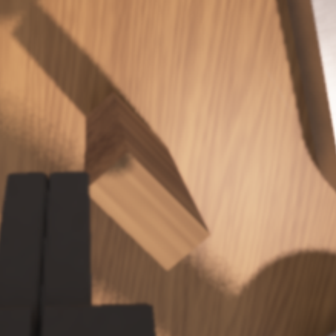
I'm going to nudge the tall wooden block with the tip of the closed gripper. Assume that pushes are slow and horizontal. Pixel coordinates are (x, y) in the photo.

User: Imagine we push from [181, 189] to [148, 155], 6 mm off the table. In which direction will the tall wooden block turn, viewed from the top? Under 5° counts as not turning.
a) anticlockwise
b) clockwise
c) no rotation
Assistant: c
